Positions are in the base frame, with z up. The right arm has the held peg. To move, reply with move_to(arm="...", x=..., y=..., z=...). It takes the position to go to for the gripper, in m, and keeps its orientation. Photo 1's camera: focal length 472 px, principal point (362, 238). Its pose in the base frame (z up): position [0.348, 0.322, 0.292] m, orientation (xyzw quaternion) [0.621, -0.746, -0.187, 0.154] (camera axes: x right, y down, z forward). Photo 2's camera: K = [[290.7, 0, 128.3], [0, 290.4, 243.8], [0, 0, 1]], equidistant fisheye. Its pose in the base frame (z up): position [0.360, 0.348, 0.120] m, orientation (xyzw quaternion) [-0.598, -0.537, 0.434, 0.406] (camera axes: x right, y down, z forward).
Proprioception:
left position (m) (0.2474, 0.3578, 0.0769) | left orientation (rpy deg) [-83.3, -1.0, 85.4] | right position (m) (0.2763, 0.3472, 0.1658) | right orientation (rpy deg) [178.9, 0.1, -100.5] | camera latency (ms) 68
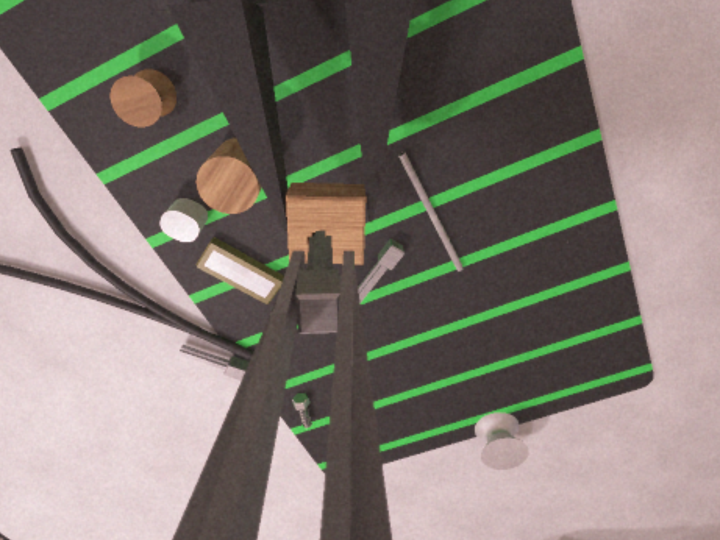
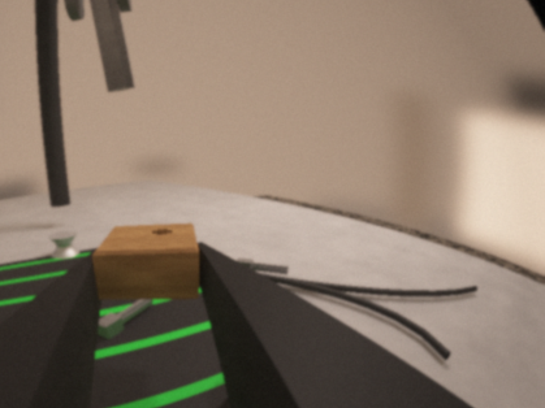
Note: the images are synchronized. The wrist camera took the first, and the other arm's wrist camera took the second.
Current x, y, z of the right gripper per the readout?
(0.2763, 0.3472, 0.1658)
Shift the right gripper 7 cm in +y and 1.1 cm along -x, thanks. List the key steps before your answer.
Now at (0.2763, 0.3472, 0.1658)
Move by (-0.0110, 0.0700, 0.0000)
x: 0.2763 - 0.0110 = 0.2653
y: 0.3472 + 0.0700 = 0.4172
z: 0.1658 + 0.0000 = 0.1658
Answer: move_to(arm="right", x=0.2653, y=0.4172, z=0.1658)
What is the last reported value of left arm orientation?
[-83.3, -1.0, 85.4]
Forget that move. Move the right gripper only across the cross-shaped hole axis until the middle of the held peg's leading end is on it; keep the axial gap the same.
move_to(arm="right", x=0.2512, y=0.3596, z=0.1664)
